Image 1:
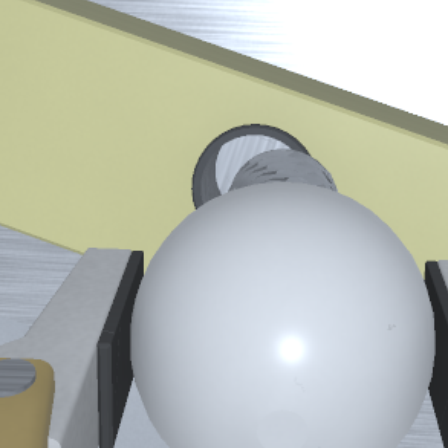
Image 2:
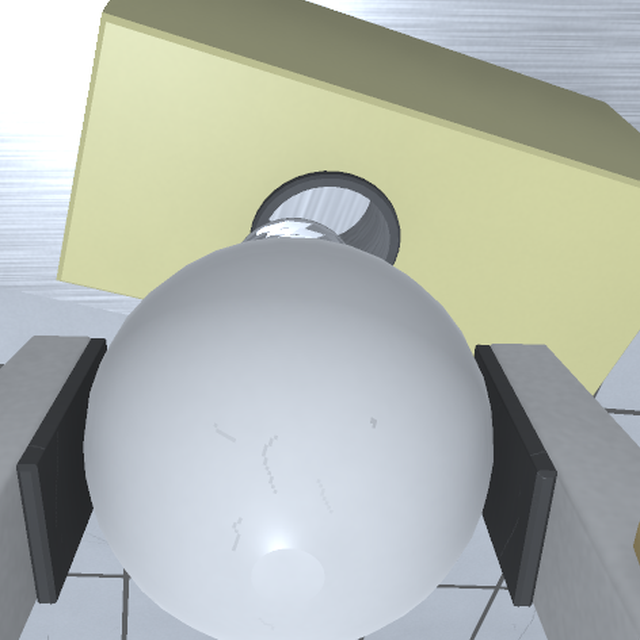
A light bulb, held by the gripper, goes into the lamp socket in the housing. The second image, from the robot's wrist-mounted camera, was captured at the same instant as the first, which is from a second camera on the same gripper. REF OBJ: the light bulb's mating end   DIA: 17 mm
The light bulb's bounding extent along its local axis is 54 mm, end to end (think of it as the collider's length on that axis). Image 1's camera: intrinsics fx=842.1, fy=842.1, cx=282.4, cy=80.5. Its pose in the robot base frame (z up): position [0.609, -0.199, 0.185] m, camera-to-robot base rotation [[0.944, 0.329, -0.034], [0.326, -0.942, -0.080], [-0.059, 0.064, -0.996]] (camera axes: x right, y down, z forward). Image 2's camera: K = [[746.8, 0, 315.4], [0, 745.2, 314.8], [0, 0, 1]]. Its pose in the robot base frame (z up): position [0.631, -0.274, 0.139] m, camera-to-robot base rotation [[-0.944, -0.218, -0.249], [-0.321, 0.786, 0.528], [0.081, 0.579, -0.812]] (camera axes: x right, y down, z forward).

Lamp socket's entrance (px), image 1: (255, 189)
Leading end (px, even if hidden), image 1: (282, 198)
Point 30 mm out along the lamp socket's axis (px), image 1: (233, 234)
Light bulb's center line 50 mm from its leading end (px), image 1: (282, 407)
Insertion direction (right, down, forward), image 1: [0.06, -0.06, 1.00]
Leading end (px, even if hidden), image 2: (293, 277)
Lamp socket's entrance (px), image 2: (326, 245)
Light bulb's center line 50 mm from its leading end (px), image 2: (288, 539)
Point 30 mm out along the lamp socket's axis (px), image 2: (352, 388)
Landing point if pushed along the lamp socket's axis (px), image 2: (290, 248)
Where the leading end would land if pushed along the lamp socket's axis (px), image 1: (285, 188)
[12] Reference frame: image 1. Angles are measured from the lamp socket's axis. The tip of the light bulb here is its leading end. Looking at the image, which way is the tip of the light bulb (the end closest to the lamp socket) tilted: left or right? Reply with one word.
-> left
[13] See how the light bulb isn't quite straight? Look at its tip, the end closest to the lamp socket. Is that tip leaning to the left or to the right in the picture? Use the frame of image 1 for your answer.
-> Left
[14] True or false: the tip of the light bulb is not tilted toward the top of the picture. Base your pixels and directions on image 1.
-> False
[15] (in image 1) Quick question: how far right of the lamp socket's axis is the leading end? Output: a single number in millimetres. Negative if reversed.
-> +5
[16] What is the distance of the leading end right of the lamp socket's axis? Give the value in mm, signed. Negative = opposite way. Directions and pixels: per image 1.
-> +5
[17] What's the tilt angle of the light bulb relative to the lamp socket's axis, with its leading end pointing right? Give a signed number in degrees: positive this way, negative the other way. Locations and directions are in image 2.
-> +2
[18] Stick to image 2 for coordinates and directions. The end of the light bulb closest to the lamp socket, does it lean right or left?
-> It leans right.
